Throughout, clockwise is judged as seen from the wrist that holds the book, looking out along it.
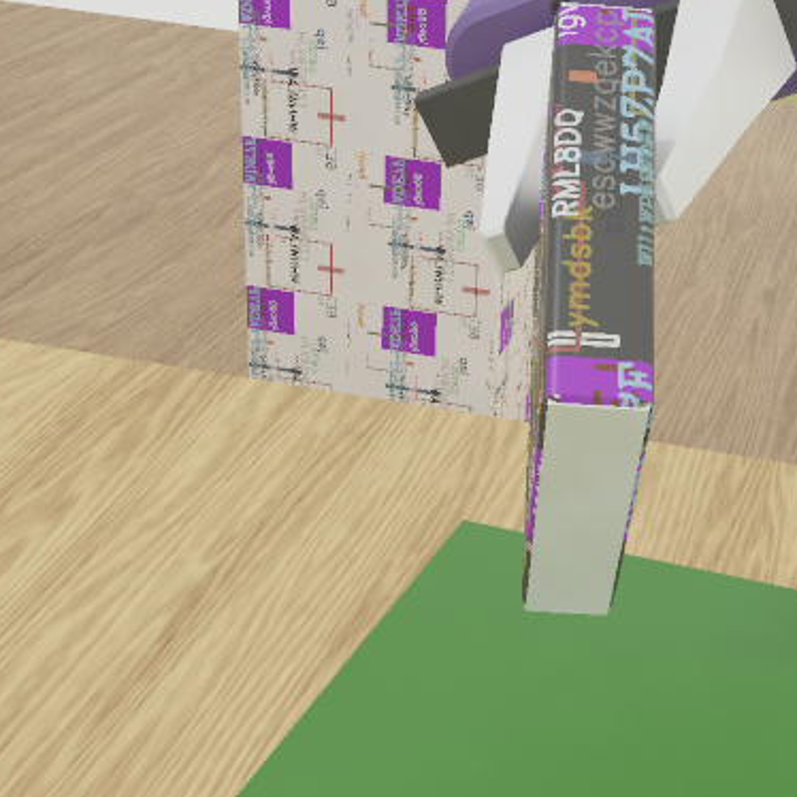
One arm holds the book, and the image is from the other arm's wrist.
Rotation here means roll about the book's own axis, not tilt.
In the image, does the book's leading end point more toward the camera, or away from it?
Toward
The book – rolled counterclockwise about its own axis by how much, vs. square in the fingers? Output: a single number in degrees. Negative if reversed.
31
